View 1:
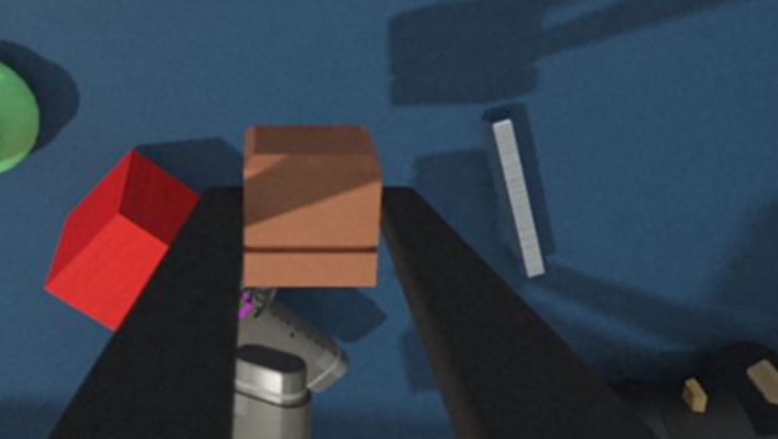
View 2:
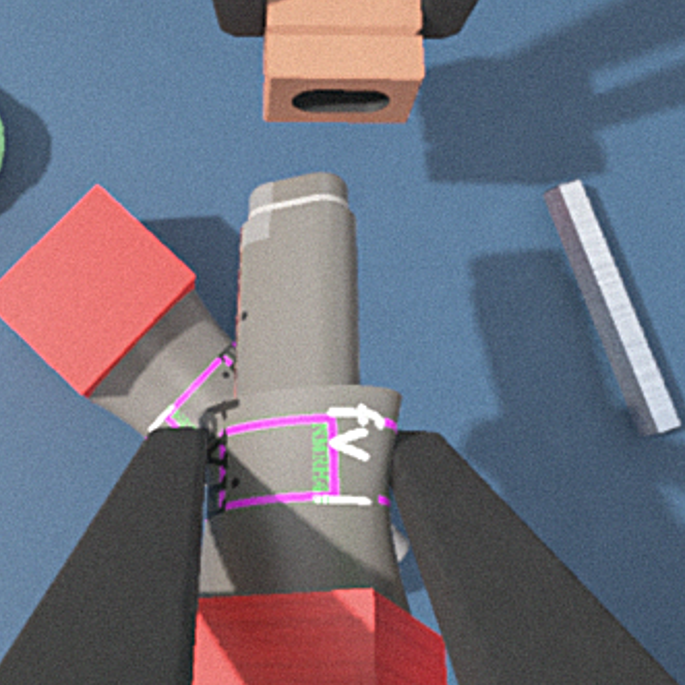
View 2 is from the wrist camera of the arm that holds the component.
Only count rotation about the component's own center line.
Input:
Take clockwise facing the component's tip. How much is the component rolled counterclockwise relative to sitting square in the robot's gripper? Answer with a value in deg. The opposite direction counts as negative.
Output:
-25.8

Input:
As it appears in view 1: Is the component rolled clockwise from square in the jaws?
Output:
yes

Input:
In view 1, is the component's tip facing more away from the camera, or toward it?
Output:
toward
